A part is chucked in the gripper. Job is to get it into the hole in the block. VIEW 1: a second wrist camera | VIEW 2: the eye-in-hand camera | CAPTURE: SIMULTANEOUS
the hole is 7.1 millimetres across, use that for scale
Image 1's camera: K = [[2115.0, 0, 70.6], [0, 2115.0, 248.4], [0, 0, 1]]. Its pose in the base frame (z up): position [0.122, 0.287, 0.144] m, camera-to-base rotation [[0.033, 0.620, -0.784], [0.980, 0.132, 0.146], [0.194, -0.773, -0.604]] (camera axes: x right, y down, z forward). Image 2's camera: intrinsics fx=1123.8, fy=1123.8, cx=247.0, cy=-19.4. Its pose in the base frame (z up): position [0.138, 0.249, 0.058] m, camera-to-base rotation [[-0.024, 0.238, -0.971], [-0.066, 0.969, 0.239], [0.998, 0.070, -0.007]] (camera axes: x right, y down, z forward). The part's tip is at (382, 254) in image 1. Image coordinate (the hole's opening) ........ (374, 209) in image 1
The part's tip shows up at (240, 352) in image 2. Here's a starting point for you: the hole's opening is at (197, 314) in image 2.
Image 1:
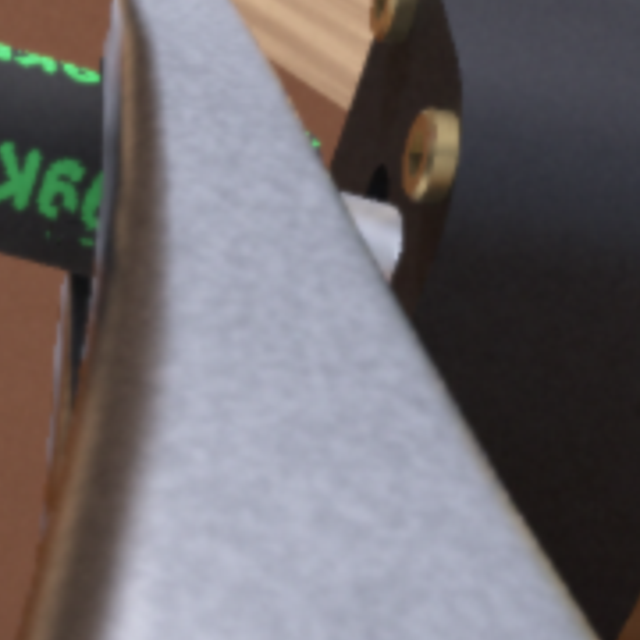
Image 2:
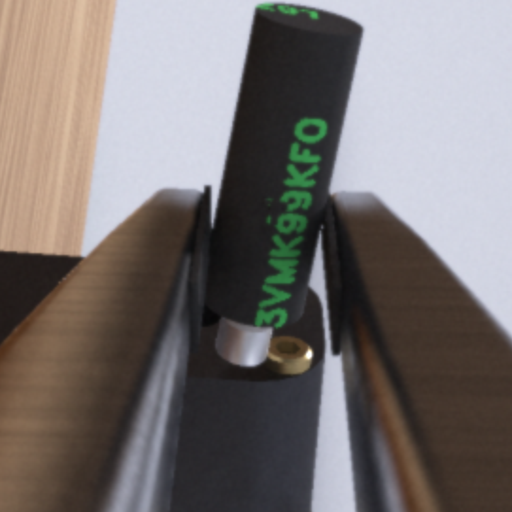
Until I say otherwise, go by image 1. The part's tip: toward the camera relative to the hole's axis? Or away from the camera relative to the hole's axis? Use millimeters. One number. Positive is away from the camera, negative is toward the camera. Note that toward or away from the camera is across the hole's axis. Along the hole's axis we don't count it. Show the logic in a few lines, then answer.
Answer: Image 1: leading end at (382, 254), hole at (374, 209)
Image 2: leading end at (240, 352), hole at (197, 314)
Let g be the gap along the axis, d the offset away from image 1's camera, and s the offset downward in image 1
s ≈ 3.1 mm
In image 1 it looks -1.1 mm out along the axis: 0.97 g + 0.26 d = -1.1
In image 2 it looks 5.9 mm across the axis (right is positive): -0.56 d - 0.83 s = 5.9
Solving: g = 2.9 mm, d = -15.1 mm
Answer: -15.1
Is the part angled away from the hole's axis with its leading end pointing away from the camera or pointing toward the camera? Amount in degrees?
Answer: Away, 3°
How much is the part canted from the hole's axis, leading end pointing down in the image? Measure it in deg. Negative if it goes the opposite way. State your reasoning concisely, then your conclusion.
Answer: Leading end at (382, 254)
20 mm back along its center line: (110, 179)
If it were straight, that would be at (101, 210)
The difference has a component of 31.6 px up in the image
At about 14.69 px/mm, that's 31.6 / 14.69 = 2.2 mm
Its back end leans asin(2.2 / 20) = 6° that way, so its leading end points down in the image
Answer: 6
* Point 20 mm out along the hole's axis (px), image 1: (120, 169)
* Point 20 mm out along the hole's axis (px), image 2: (205, 182)
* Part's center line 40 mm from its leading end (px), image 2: (301, 58)
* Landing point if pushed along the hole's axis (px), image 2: (239, 373)
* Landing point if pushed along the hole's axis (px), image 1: (424, 261)
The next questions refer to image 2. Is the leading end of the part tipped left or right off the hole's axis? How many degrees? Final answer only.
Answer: Left, 7°
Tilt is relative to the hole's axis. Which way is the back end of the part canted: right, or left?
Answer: It's canted right.
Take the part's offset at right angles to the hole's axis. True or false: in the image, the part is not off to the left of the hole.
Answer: True
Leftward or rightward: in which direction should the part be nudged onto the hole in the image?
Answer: Leftward
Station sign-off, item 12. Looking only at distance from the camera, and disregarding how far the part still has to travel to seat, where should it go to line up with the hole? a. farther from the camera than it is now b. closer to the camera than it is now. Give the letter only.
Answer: a
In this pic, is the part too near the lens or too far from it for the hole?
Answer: Too near
